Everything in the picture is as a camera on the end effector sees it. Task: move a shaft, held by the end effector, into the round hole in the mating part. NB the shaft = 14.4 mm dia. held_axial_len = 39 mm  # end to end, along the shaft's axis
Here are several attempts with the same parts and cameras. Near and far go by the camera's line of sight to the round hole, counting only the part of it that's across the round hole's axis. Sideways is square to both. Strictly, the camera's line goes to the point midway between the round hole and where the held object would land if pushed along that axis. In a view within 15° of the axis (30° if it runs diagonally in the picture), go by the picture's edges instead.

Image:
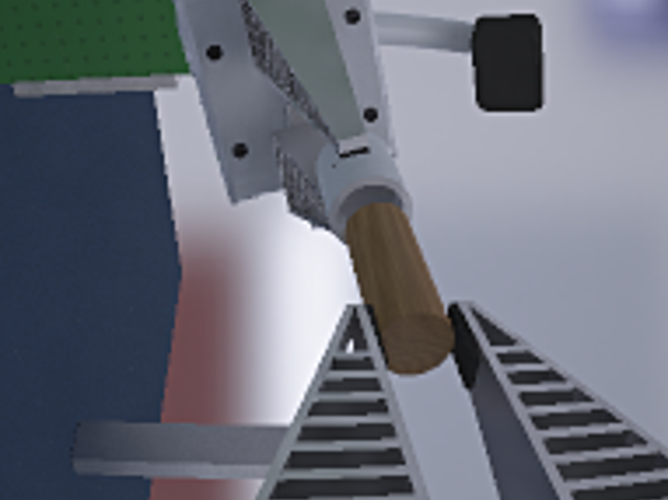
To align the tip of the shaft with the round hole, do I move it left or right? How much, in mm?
0.0 mm
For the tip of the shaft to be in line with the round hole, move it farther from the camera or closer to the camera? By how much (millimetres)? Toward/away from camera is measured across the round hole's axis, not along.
0.0 mm
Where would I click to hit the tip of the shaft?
(377, 231)
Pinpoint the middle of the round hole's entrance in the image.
(371, 214)
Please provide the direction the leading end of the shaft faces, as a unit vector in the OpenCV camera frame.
[-0.01, -0.50, 0.87]
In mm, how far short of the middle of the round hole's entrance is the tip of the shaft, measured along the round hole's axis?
7.2 mm

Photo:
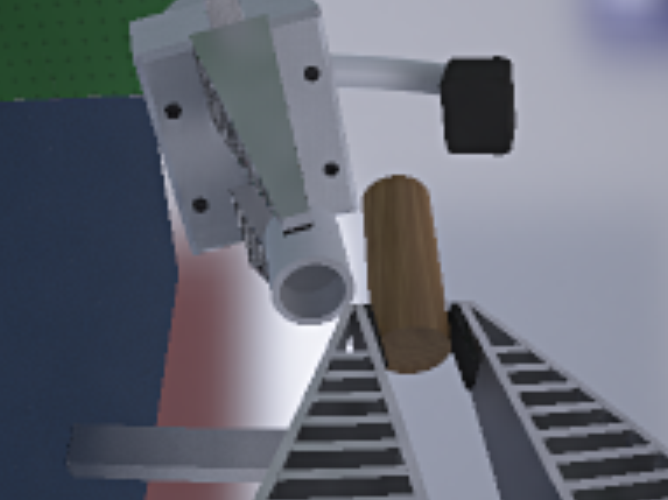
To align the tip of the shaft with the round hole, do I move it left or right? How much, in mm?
22.8 mm left
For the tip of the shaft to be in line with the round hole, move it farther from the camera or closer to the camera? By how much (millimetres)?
18.6 mm farther
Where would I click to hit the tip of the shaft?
(396, 200)
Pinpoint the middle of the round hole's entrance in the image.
(313, 292)
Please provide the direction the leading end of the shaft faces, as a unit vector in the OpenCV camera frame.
[0.07, -0.70, 0.71]
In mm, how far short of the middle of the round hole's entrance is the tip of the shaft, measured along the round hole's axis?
2.5 mm
